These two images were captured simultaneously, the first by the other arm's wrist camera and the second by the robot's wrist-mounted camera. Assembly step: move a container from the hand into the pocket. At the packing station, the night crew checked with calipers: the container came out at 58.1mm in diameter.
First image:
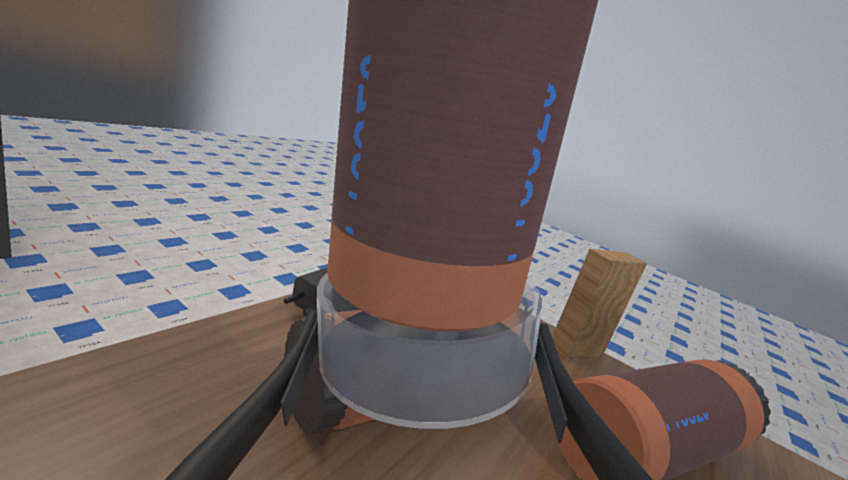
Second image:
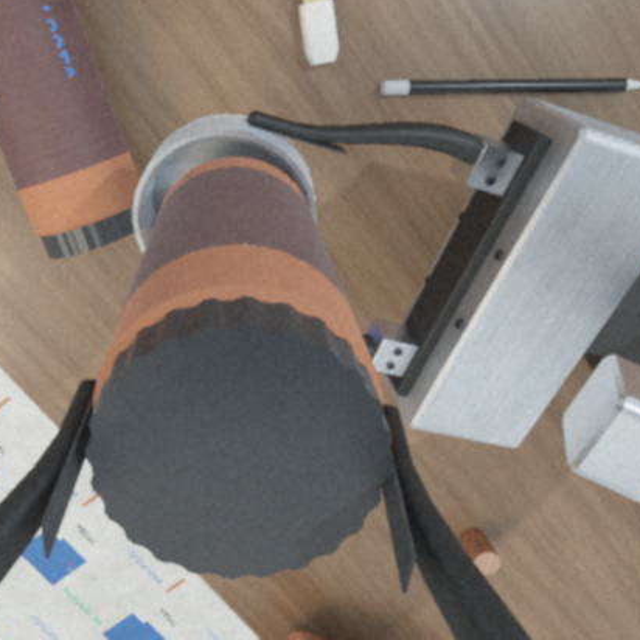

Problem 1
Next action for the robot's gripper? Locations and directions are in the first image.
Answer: Tilt the container's rear end 6.1 deg left, pivoting on its leading end. Move the container 1.6 mm right and 4.9 mm away from the camera. Then slide it straight in.
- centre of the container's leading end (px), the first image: (424, 282)
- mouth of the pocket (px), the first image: (429, 285)
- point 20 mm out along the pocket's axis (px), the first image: (432, 225)
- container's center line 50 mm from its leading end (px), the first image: (452, 112)
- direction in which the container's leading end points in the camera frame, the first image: [-0.15, 0.93, 0.34]
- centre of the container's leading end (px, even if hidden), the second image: (234, 232)
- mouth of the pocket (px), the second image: (223, 221)
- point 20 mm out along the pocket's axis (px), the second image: (219, 243)
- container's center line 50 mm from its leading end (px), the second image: (235, 282)
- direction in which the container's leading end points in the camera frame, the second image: [0.01, -0.36, 0.93]
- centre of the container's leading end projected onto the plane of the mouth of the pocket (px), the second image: (234, 229)
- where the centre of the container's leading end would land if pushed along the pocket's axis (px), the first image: (423, 292)
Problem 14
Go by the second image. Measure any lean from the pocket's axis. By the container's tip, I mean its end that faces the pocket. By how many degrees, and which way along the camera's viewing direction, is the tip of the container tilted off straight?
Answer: 5.8° away from the camera
